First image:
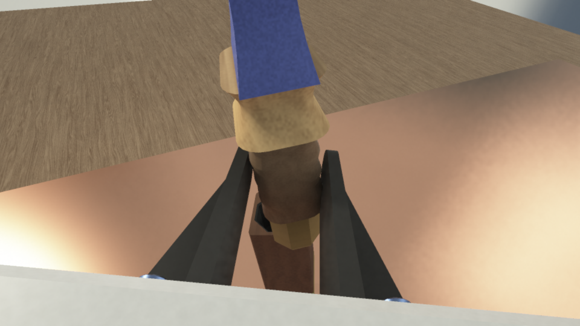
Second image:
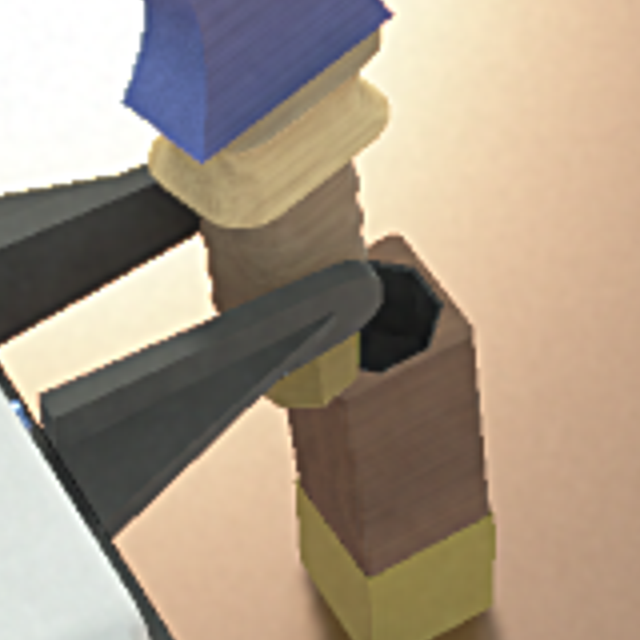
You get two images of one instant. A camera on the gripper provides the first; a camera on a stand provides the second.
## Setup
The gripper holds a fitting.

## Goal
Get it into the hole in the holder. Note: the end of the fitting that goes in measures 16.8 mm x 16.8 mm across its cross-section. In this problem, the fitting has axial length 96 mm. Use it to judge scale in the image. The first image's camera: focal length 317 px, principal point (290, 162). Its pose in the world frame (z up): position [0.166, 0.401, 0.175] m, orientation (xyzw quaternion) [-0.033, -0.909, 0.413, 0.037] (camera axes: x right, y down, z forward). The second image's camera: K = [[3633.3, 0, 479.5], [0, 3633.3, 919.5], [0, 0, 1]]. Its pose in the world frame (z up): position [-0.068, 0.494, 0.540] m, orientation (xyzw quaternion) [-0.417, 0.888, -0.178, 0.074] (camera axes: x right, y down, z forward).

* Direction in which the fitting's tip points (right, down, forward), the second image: [0.05, 0.51, 0.86]
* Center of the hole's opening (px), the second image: (370, 315)
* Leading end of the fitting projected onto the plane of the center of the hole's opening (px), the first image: (298, 243)
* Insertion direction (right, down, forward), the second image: [0.05, 0.48, 0.87]
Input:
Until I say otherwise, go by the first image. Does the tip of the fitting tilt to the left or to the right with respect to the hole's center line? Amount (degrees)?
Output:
1 degree right
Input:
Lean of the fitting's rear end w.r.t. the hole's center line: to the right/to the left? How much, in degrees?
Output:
1 degree left
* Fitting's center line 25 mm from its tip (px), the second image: (285, 251)
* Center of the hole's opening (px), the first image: (280, 211)
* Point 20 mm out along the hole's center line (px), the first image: (273, 176)
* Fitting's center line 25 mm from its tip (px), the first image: (288, 178)
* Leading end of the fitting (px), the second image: (301, 367)
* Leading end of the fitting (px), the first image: (297, 230)
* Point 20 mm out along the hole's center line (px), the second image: (359, 227)
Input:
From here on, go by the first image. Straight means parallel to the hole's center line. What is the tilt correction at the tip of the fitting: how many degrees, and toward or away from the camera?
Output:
2° away from the camera
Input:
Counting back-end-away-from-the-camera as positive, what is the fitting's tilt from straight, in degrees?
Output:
2 degrees
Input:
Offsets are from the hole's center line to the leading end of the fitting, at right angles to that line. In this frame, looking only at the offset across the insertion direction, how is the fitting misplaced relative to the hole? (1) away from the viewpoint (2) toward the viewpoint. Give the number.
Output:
2
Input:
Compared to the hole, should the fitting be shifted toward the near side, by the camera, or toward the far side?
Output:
Toward the far side, 16.9 mm.
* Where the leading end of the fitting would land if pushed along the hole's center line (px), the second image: (306, 399)
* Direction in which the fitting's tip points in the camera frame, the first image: [0.12, 0.77, 0.63]
